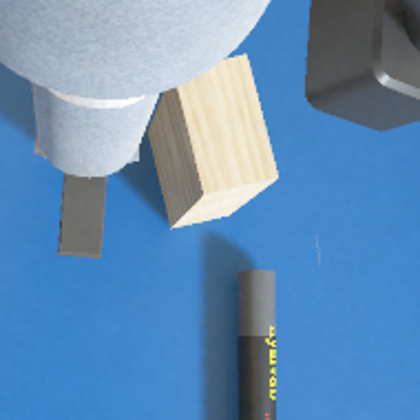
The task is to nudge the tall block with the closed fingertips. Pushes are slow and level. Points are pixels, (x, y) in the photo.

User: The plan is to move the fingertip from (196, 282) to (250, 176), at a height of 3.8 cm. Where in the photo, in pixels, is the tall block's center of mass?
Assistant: (204, 151)

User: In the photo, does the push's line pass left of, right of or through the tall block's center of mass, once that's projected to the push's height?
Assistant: Right of it

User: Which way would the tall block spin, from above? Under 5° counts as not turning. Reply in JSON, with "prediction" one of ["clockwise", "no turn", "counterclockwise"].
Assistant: {"prediction": "counterclockwise"}
